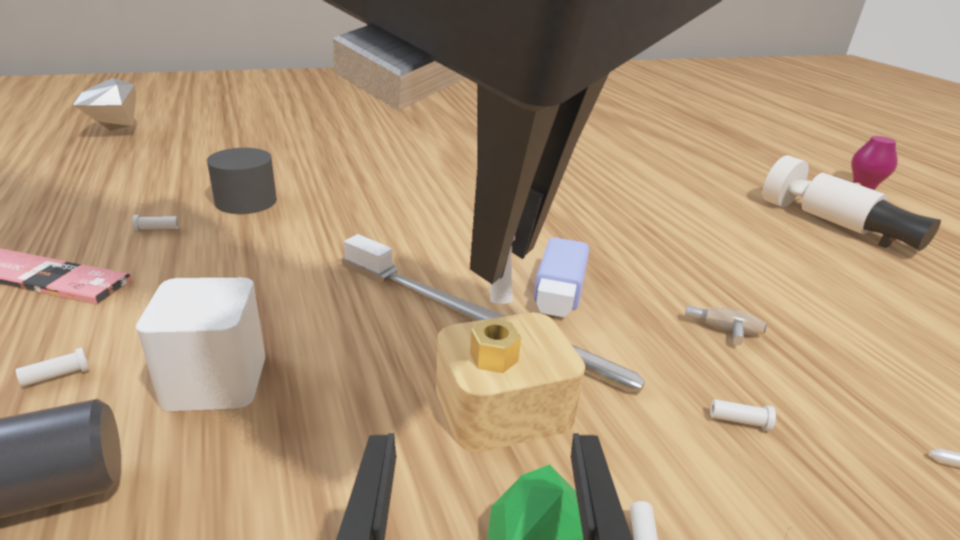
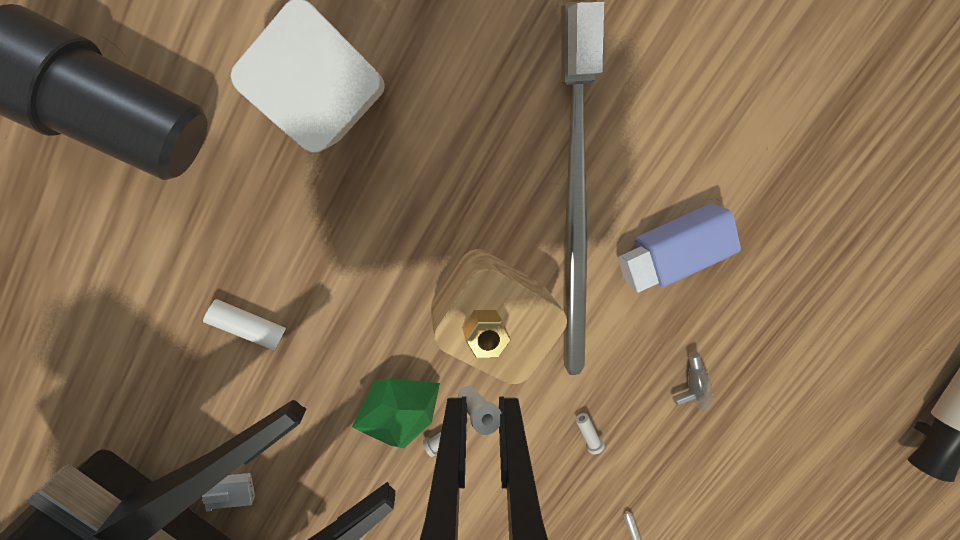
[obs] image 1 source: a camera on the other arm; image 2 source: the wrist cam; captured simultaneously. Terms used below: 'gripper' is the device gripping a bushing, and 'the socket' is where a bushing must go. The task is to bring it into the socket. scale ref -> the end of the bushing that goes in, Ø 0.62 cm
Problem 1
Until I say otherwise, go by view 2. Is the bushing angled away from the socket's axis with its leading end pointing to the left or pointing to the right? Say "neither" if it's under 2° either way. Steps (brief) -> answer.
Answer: Leading end at (467, 395)
10 mm back along its center line: (477, 407)
If it were straight, that would be at (471, 416)
The difference has a component of 7.5 px to the right
At about 3.51 px/mm, that's 7.5 / 3.51 = 2.1 mm
Its tail end leans asin(2.1 / 10) = 12° that way, so its leading end points to the left
Answer: Left
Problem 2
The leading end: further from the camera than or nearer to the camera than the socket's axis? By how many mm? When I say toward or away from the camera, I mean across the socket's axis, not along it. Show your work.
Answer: View 2: leading end at (467, 395), socket at (488, 340)
View 1: leading end at (501, 300), socket at (496, 332)
Let g be the gap along the axis, d the offset away from view 2's camera, and s the offset to the right in view 2
s ≈ -11.4 mm
In view 2 it looks 13.6 mm out along the axis: 0.49 g + 0.87 d + 0.06 s = 13.6
In view 1 it looks 9.0 mm out along the axis: 0.8 g - 0.2 d + 0.57 s = 9.0
Solving: g = 20.6 mm, d = 4.8 mm
Answer: 4.8 mm further
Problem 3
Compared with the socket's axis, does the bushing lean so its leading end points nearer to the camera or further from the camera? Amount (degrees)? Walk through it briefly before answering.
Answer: Leading end at (467, 395)
10 mm back along its center line: (477, 407)
If it were straight, that would be at (471, 416)
The difference has a component of 5.9 px nearer to the camera
At about 2.9 px/mm, that's 5.9 / 2.9 = 2.0 mm
Its tail end leans asin(2.0 / 10) = 12° that way, so its leading end points further from the camera
Answer: 12° further
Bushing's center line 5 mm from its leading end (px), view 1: (501, 282)
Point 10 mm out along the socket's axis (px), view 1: (498, 306)
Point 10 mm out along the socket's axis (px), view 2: (493, 355)
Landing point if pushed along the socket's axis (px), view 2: (460, 361)
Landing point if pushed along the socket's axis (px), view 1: (496, 357)
